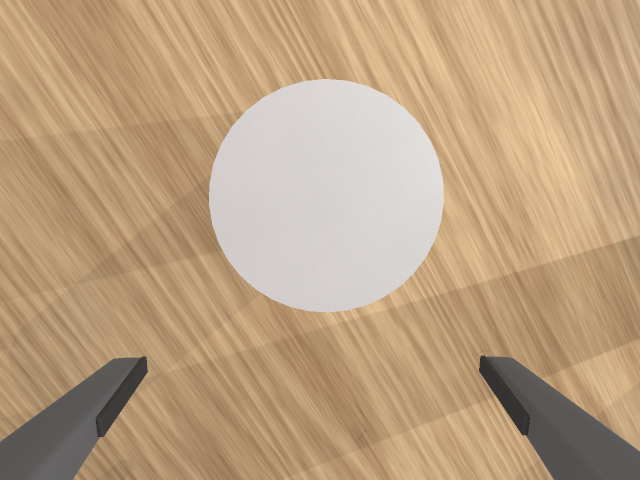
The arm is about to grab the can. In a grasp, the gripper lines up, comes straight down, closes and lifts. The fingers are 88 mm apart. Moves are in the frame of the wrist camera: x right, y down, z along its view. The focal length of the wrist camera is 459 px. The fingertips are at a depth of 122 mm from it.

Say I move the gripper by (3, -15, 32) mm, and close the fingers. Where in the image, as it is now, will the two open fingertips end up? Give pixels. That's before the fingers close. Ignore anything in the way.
(192, 292) and (455, 292)

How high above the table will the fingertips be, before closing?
105 mm

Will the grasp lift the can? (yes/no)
no
